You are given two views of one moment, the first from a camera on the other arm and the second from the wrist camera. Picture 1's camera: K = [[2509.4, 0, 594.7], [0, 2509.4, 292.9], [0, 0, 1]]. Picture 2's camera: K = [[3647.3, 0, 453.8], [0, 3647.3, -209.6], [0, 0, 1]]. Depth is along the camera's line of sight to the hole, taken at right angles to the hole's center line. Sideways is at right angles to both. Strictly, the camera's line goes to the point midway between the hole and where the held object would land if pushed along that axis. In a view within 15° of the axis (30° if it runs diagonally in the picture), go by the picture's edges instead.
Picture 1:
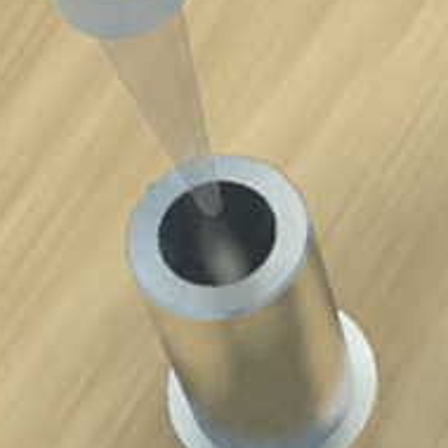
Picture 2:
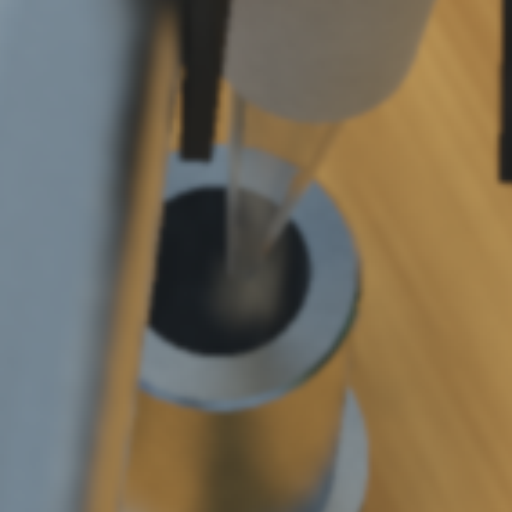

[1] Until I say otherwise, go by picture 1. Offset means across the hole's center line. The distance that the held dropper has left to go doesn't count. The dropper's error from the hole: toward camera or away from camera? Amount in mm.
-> Away from camera, 1.3 mm.
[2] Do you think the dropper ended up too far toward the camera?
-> No
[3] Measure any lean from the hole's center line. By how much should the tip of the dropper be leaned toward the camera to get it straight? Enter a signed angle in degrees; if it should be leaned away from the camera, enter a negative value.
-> -5°
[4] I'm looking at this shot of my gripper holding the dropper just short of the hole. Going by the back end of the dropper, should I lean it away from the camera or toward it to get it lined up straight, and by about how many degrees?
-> Toward the camera, 5°
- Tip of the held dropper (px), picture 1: (212, 208)
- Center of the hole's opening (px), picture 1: (217, 233)
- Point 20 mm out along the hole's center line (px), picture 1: (173, 111)
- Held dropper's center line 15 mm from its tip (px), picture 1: (171, 106)
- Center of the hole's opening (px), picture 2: (218, 270)
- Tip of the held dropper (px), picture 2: (241, 267)
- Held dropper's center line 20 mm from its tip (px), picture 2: (285, 117)
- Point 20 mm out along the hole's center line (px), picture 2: (226, 119)
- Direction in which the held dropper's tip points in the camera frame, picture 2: [-0.16, 0.49, 0.86]
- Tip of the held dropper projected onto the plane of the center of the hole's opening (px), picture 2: (240, 281)
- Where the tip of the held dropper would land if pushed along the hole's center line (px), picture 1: (216, 219)
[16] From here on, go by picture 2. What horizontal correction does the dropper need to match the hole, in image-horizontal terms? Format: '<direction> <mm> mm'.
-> left 1.2 mm
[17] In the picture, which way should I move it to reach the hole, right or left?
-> left
